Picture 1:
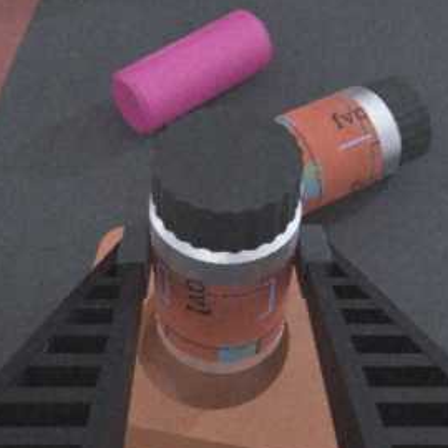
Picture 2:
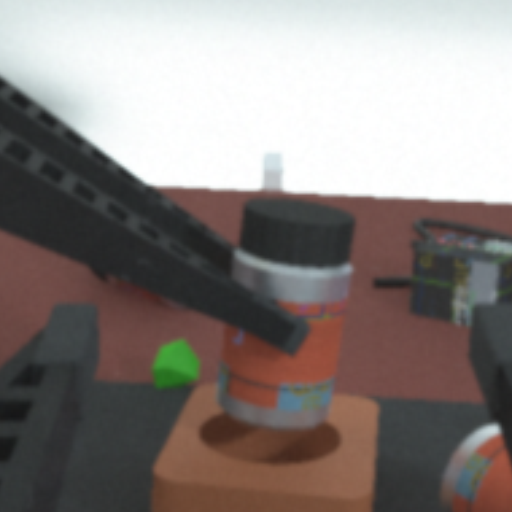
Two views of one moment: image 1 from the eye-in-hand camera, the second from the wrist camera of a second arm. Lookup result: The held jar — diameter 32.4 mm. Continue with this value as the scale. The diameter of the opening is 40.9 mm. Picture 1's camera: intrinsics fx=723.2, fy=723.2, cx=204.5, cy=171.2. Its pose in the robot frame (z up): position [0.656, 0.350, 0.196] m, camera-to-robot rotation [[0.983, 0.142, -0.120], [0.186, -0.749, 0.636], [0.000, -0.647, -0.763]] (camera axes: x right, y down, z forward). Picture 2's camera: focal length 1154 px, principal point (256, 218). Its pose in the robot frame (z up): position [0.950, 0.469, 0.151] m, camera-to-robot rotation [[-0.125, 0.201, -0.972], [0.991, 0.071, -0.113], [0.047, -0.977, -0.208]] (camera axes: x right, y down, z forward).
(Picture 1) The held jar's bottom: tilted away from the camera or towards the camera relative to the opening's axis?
Towards
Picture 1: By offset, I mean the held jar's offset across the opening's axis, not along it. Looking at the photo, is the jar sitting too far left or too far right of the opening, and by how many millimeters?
Too far right, 2.0 mm
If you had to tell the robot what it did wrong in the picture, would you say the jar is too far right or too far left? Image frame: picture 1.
I'd say it's too far right.
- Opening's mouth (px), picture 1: (212, 334)
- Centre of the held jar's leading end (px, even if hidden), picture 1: (220, 320)
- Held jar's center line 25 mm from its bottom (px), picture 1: (222, 259)
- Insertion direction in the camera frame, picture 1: [0.00, 0.65, 0.76]
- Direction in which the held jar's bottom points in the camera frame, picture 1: [-0.01, 0.71, 0.71]
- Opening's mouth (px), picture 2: (269, 434)
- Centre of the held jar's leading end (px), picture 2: (271, 410)
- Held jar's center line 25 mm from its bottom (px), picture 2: (283, 327)
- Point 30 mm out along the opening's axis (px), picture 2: (275, 334)
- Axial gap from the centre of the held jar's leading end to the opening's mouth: 8.0 mm
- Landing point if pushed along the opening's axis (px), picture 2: (270, 437)
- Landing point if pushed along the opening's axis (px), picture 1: (219, 335)
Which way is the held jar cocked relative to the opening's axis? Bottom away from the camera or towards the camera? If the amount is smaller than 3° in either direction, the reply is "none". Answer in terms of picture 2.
none
